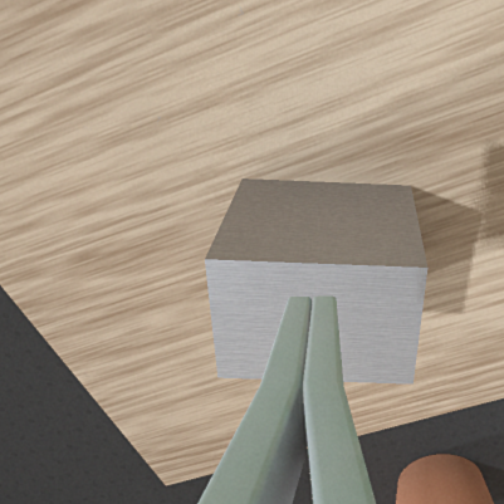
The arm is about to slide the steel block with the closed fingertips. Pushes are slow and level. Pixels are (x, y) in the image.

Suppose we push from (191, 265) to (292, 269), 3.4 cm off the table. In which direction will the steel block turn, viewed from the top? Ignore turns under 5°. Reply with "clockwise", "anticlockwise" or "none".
none
